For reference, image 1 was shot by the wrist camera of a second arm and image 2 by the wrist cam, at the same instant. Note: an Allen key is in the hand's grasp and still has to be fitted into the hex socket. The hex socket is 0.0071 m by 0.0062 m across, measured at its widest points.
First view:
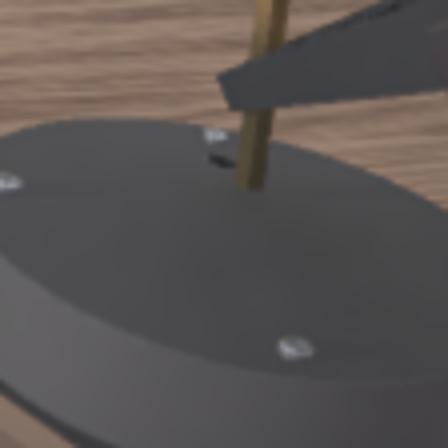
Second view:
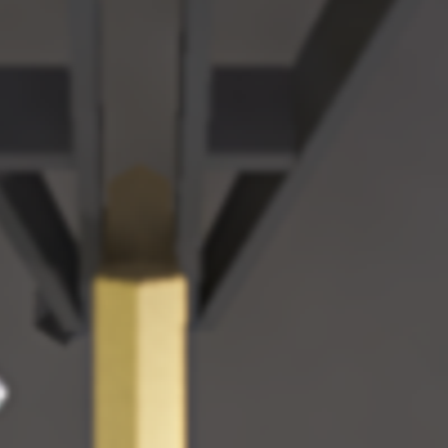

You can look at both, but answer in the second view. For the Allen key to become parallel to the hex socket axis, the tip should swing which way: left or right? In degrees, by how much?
14° right
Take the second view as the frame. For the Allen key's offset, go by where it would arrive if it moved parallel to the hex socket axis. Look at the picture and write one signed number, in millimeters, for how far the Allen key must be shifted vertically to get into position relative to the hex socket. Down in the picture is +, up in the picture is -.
+12.1 mm
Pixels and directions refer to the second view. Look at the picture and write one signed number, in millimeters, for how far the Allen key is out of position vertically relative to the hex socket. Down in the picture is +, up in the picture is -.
-12.1 mm
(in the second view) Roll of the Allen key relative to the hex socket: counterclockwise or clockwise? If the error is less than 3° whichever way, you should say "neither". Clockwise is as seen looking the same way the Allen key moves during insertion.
neither
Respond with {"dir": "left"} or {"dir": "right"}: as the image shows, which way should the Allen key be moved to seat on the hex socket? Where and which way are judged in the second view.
{"dir": "left"}
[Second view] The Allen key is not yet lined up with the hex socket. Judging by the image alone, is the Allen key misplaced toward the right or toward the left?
Toward the right
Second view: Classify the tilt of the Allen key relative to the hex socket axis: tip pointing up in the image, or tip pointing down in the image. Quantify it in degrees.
1° down
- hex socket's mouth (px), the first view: (222, 161)
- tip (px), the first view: (249, 183)
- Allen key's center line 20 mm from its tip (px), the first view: (262, 90)
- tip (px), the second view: (139, 197)
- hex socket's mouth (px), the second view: (62, 311)
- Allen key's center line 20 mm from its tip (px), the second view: (139, 245)
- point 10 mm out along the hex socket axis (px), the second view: (31, 341)
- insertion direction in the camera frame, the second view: [0.24, -0.33, 0.91]
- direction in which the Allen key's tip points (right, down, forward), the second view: [0.00, -0.32, 0.95]
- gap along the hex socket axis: 2.1 mm
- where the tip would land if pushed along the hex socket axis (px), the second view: (145, 192)
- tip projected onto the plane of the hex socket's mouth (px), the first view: (246, 193)
